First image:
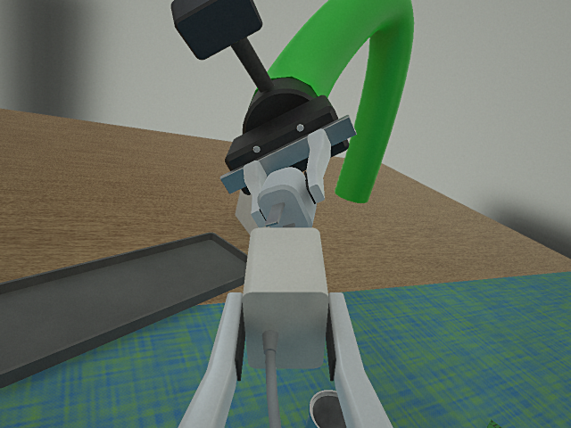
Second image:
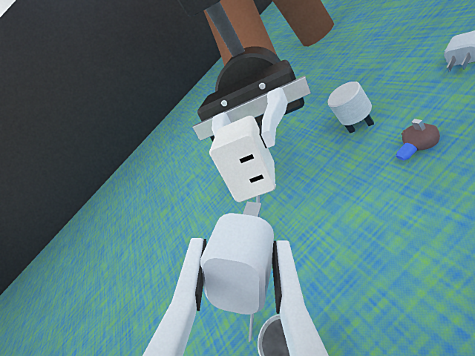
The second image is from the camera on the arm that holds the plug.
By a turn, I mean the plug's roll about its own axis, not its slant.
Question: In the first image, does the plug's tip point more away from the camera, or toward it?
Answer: Toward
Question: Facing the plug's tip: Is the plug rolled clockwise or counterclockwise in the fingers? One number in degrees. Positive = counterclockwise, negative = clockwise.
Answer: -3
